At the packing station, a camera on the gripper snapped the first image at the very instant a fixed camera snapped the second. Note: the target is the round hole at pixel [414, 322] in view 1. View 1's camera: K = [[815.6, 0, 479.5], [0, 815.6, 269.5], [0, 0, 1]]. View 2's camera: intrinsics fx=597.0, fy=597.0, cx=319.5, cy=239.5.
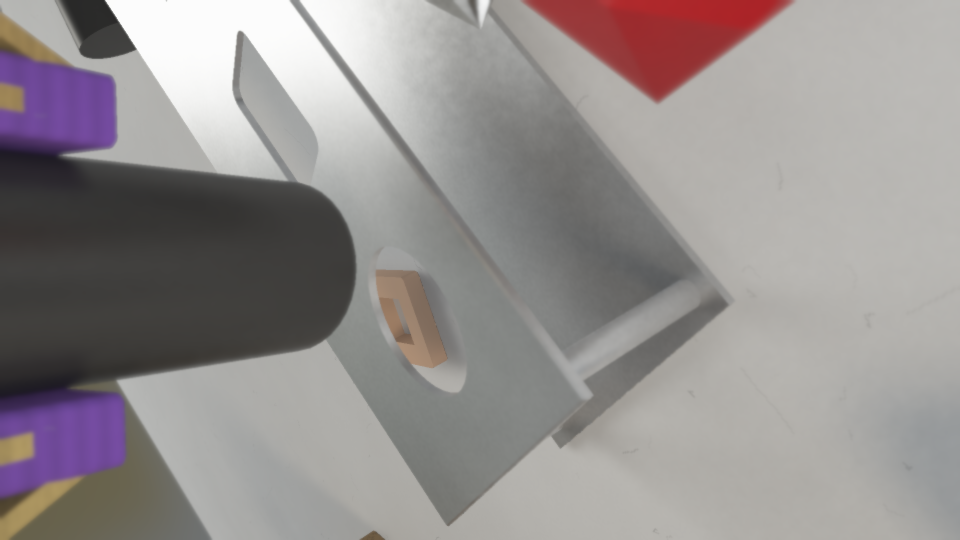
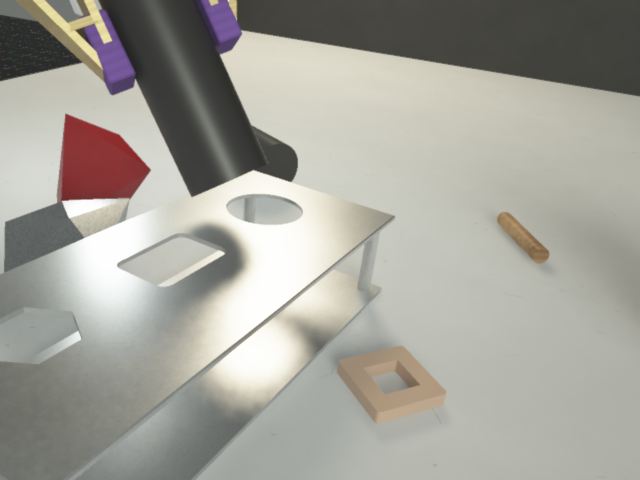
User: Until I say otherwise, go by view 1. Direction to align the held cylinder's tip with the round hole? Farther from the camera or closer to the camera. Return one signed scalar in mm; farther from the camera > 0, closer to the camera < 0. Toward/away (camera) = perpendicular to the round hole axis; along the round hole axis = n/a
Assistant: -3.0

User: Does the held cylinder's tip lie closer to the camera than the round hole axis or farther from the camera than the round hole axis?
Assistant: farther

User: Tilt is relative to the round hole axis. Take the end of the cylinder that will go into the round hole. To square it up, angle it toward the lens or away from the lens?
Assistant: Toward the lens

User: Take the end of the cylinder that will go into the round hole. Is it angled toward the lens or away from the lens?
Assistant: Away from the lens

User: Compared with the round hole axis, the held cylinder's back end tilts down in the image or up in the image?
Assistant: up

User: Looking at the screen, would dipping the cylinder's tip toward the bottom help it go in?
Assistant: No
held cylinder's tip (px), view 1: (287, 266)
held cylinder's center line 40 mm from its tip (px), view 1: (56, 272)
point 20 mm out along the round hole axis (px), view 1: (310, 376)
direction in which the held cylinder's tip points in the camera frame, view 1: [0.47, -0.02, 0.88]
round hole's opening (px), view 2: (264, 208)
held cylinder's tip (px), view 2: (230, 180)
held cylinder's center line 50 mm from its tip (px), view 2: (162, 32)
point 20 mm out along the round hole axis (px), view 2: (269, 155)
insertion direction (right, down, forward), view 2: [-0.11, 0.89, 0.45]
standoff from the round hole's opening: 14.7 mm
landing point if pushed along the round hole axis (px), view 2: (228, 221)
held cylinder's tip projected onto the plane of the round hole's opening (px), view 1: (364, 234)

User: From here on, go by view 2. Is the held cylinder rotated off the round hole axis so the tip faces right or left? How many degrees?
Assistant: right, 28°

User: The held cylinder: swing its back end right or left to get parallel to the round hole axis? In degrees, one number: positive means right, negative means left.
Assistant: 28
